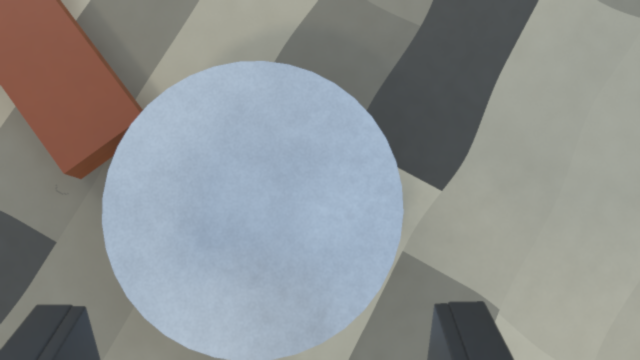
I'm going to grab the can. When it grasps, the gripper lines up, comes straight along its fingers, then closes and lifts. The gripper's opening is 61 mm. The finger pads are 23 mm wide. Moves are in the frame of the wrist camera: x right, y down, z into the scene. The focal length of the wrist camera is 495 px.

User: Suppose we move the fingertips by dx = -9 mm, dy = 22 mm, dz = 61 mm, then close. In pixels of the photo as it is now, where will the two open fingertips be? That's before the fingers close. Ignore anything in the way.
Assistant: (158, 355) and (356, 354)

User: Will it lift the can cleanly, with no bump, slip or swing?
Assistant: No
